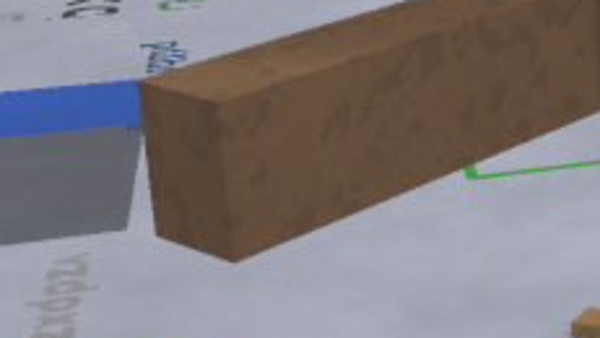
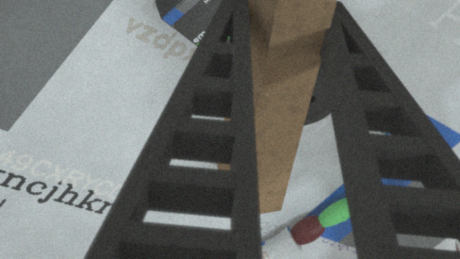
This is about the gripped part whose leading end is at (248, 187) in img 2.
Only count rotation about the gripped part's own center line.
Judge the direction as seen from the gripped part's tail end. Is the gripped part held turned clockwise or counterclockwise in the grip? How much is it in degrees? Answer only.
counterclockwise, 17°
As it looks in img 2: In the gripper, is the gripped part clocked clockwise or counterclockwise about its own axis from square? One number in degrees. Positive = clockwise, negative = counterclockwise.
-17
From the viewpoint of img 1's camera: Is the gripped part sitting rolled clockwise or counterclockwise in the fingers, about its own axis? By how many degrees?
clockwise, 17°
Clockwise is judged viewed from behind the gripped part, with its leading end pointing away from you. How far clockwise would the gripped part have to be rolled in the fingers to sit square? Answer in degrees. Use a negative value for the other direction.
+17
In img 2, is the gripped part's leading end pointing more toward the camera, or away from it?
away
